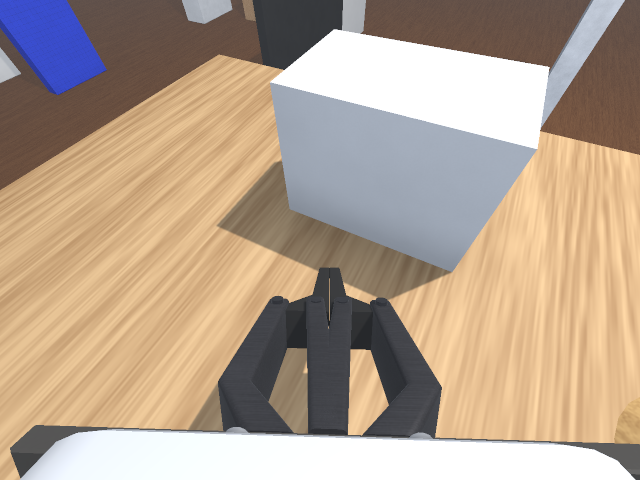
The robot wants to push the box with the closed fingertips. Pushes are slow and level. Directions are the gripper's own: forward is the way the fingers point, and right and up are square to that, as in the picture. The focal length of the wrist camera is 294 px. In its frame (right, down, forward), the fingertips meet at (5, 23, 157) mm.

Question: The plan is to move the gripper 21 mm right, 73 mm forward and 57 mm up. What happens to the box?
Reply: It slides, and turns clockwise by about 25° (seen from above).

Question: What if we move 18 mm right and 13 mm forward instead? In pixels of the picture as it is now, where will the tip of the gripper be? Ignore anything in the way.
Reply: (360, 272)

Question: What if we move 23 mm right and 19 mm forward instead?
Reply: (368, 269)
